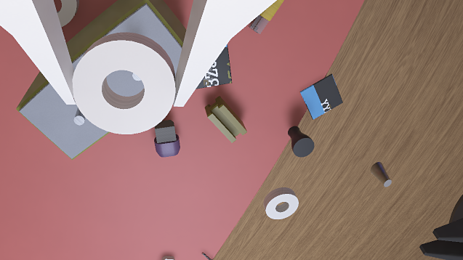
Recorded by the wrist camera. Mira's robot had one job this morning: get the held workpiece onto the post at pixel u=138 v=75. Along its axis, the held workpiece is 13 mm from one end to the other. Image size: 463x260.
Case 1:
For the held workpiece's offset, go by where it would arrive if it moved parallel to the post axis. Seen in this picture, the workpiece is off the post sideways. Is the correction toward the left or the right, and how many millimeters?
Toward the right, 5.9 mm
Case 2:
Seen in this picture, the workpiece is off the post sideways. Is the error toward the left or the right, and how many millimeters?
Toward the left, 5.9 mm
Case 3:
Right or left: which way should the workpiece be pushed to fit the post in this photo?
It should be pushed to the right.
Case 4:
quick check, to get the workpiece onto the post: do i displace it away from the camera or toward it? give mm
away from the camera, 15.6 mm
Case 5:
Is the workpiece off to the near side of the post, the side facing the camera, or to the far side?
near
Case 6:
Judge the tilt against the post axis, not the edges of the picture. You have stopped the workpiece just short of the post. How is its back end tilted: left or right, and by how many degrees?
Left, 4.1°
